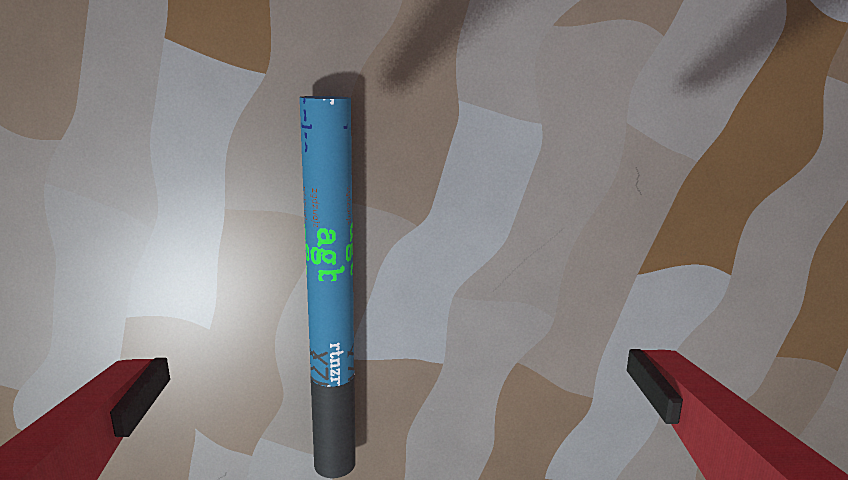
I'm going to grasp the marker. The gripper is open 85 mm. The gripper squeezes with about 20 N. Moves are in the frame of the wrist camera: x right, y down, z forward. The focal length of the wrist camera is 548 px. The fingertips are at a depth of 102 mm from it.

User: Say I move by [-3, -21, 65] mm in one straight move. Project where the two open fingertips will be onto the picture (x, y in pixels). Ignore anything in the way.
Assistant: [260, 248] and [539, 245]

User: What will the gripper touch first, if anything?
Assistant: Nothing

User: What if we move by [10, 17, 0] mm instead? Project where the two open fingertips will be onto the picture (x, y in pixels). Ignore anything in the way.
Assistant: [226, 459] and [681, 447]

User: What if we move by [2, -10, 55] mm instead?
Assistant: [266, 287] and [563, 284]

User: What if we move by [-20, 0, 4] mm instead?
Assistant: [73, 363] and [517, 354]
